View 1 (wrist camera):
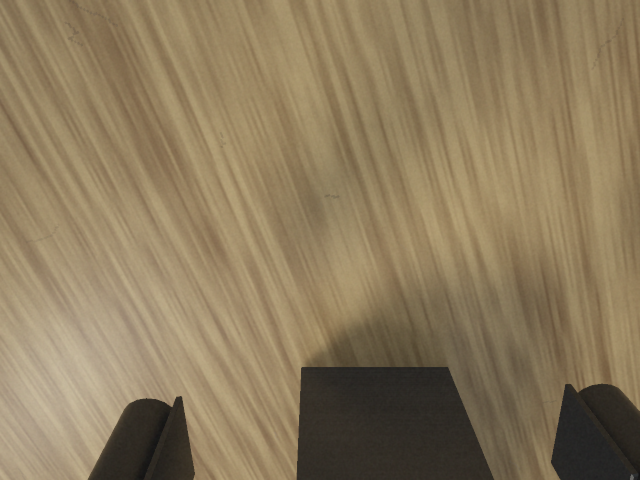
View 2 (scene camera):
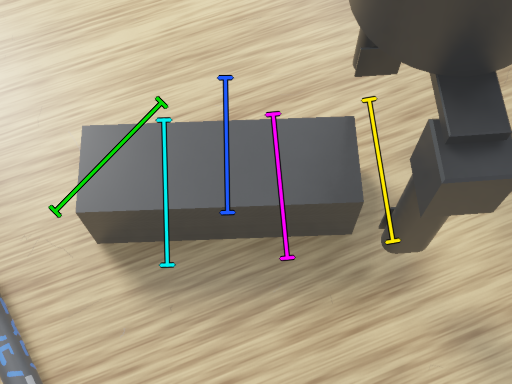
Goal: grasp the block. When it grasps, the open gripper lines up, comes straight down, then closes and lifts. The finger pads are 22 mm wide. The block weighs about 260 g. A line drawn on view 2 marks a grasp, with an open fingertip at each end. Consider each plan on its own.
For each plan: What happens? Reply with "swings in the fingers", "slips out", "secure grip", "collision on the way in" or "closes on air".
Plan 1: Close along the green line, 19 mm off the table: slips out
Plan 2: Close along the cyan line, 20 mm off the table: secure grip
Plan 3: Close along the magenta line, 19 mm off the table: secure grip
